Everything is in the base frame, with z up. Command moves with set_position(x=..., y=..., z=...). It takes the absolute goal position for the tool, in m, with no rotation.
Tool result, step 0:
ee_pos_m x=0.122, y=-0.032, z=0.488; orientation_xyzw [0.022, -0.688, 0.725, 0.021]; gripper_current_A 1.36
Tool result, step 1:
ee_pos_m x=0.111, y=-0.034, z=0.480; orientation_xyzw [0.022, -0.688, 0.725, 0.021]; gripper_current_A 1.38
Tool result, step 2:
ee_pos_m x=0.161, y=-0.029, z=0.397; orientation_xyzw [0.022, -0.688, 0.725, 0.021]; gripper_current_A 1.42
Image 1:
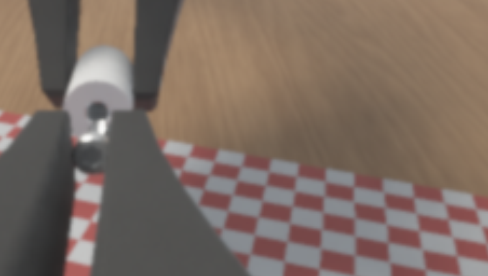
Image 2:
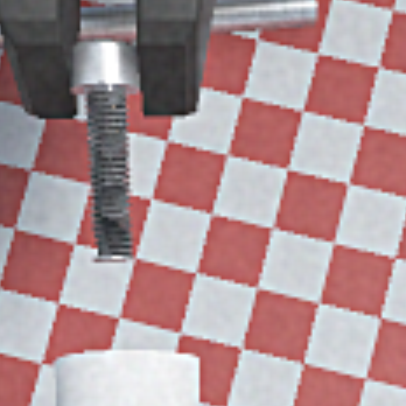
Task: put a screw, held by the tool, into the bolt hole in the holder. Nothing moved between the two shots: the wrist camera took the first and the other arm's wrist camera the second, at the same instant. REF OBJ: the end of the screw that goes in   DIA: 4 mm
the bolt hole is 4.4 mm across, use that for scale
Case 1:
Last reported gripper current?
1.42 A
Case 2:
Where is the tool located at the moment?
x=0.161, y=-0.029, z=0.397
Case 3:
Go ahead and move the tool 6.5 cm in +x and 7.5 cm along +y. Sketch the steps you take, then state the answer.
Now at x=0.161, y=-0.029, z=0.397
Move by x=0.065, y=0.075, z=0.000
x: 0.161 + 0.065 = 0.226
y: -0.029 + 0.075 = 0.046
z: 0.397 + 0.000 = 0.397
Final answer: set_position(x=0.226, y=0.046, z=0.397)
